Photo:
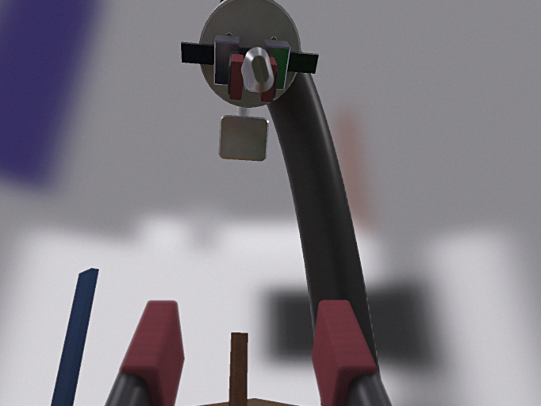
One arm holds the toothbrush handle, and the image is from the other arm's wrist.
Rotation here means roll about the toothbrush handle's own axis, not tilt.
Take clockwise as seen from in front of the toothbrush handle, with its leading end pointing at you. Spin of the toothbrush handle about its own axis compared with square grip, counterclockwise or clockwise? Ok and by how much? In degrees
Counterclockwise, 20.7°
